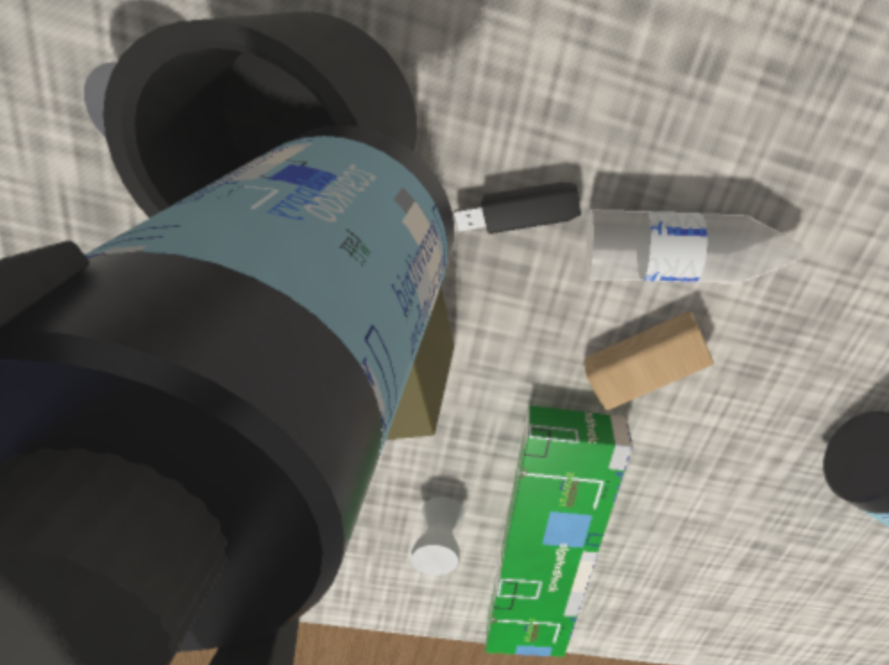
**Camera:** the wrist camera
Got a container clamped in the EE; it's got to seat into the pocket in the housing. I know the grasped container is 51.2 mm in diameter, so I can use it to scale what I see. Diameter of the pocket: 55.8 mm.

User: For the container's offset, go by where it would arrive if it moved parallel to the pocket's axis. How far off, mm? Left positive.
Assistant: -31 mm

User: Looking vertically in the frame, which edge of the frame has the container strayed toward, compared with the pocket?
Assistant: The bottom edge

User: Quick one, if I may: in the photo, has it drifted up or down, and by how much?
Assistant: Down, 14 mm
